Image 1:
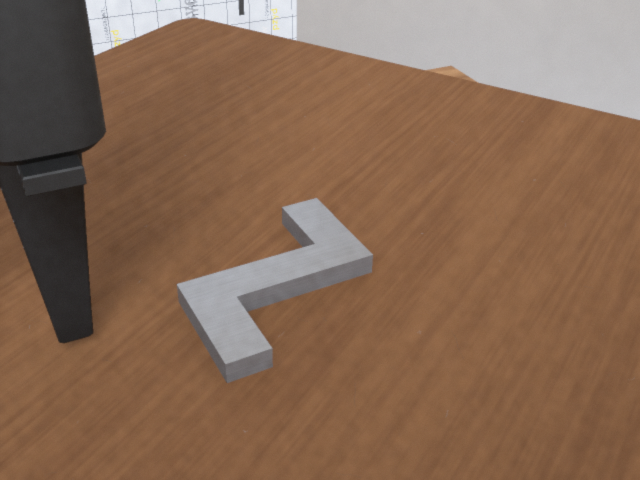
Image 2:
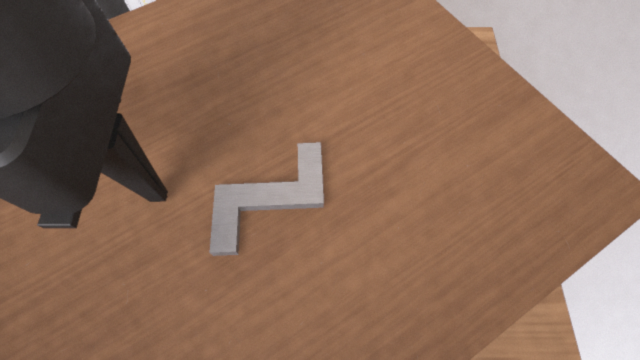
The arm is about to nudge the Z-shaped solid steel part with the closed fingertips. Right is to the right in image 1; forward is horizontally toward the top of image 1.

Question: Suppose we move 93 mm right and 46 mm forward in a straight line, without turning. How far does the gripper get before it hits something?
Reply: About 39 mm
